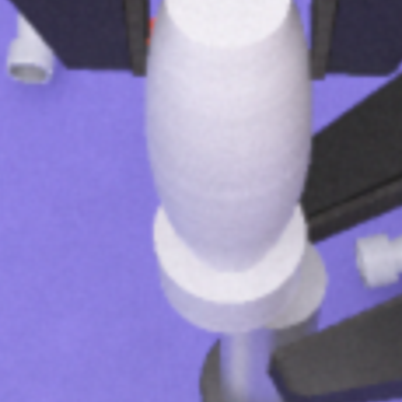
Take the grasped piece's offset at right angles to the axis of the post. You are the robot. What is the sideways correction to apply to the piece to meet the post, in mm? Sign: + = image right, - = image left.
+5.7 mm
